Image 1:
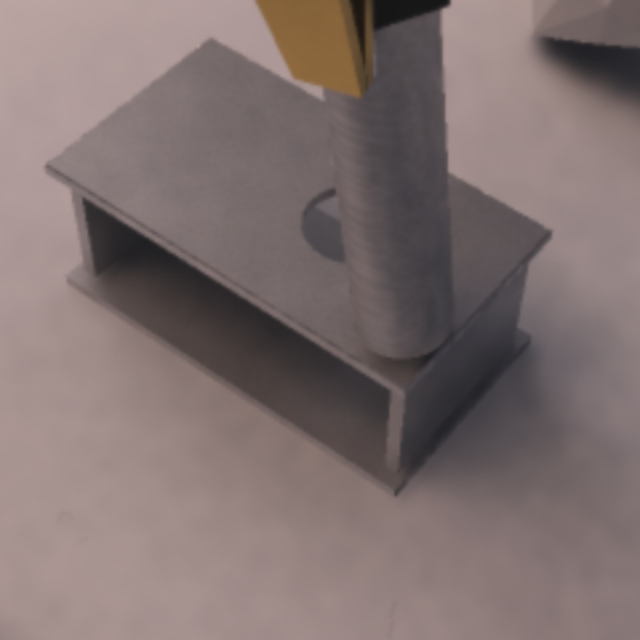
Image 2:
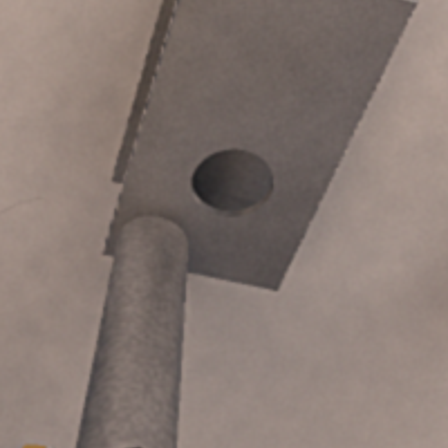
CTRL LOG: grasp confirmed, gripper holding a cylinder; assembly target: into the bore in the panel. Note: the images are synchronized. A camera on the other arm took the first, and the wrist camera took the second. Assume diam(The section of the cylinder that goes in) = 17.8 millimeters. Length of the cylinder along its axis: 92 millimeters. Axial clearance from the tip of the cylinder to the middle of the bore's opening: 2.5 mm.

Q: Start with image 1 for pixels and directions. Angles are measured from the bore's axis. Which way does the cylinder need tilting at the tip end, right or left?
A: Left
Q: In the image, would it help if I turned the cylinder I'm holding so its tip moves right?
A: No
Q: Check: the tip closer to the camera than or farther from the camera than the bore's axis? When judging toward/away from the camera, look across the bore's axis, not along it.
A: Closer
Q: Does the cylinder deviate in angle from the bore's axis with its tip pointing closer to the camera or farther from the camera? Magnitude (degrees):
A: 0 degrees
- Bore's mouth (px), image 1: (353,223)
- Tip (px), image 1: (404,318)
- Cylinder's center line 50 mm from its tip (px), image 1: (385,111)
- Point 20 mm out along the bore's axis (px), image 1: (356,147)
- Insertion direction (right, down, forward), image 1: [-0.09, 0.61, 0.79]
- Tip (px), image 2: (152,246)
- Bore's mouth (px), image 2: (232,184)
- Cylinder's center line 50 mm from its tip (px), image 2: (134,388)
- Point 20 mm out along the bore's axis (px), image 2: (237,236)
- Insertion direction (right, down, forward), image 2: [-0.05, -0.61, 0.79]
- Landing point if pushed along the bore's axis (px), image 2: (152,240)
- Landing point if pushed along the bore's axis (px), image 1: (403,326)
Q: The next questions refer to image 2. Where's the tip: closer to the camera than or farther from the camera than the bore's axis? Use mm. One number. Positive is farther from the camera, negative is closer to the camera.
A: 16.6
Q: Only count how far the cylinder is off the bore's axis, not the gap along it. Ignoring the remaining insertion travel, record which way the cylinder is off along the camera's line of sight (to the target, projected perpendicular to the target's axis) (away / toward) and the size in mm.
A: Away, 16.6 mm
